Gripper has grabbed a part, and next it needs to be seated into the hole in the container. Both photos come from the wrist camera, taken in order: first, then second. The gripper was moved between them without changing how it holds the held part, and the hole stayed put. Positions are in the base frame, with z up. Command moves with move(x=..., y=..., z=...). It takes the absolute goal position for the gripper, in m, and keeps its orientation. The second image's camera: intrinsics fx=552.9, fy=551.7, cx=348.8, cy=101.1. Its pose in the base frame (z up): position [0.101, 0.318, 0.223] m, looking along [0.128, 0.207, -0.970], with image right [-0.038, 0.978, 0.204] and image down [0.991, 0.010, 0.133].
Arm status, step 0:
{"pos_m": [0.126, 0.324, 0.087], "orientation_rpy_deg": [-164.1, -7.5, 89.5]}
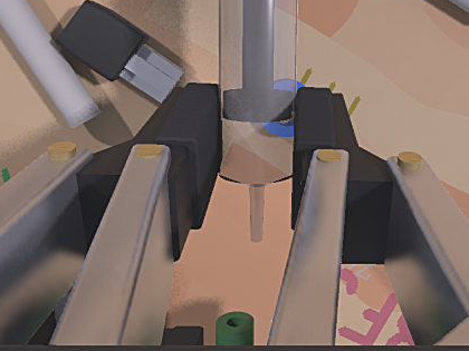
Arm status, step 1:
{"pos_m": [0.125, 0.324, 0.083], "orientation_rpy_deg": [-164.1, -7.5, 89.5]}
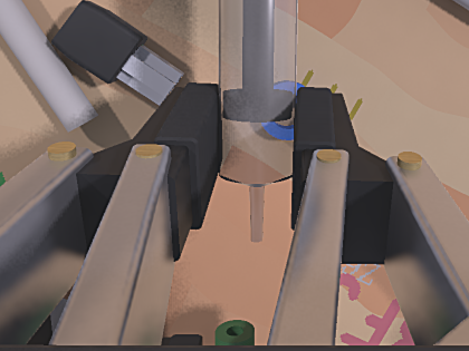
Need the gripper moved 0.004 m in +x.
move(x=0.129, y=0.324, z=0.083)
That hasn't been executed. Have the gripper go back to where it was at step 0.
move(x=0.126, y=0.324, z=0.087)
